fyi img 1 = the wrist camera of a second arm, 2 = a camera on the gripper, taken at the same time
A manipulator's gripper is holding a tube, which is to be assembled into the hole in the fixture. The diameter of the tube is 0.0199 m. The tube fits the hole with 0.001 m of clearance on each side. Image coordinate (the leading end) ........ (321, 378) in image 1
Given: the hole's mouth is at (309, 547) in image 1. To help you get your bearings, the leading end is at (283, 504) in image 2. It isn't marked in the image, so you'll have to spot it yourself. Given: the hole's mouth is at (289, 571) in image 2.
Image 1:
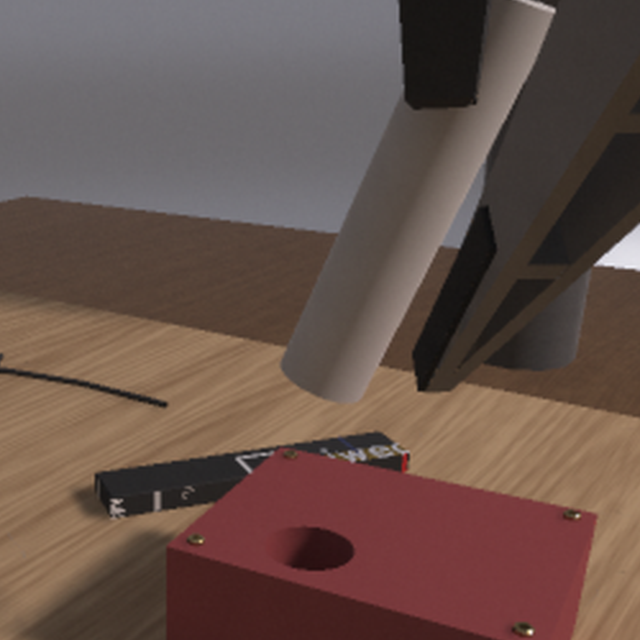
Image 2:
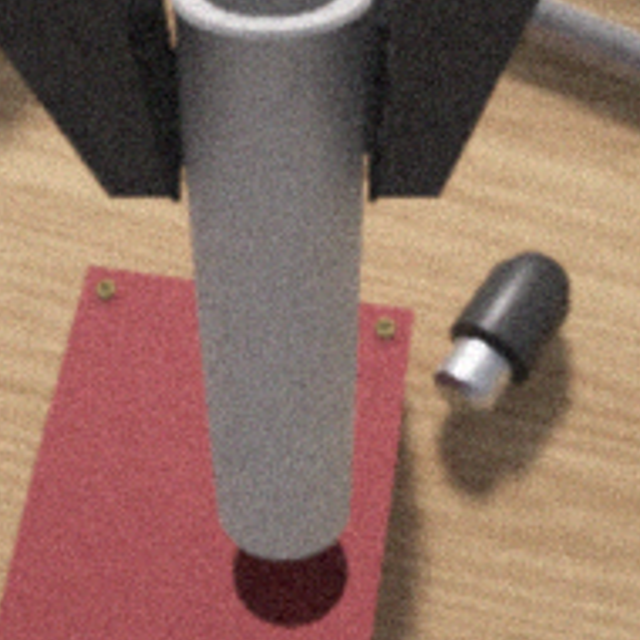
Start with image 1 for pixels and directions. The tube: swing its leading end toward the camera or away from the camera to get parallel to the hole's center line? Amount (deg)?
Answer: toward, 5°

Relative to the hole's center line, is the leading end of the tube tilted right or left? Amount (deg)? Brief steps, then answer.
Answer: Leading end at (321, 378)
50 mm back along its center line: (423, 166)
If it were straight, that would be at (336, 146)
The difference has a component of 87.7 px right
At about 5.11 px/mm, that's 87.7 / 5.11 = 17.2 mm
Its tail end leans asin(17.2 / 50) = 20° that way, so its leading end points left
So: left, 20°
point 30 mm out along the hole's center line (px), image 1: (316, 435)
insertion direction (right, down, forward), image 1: [0.02, 0.91, 0.42]
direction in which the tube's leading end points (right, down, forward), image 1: [-0.30, 0.79, 0.53]
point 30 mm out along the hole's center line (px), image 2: (283, 530)
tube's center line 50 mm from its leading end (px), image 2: (276, 244)
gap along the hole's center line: 44.1 mm
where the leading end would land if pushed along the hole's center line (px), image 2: (293, 569)
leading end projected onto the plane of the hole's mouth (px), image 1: (309, 549)
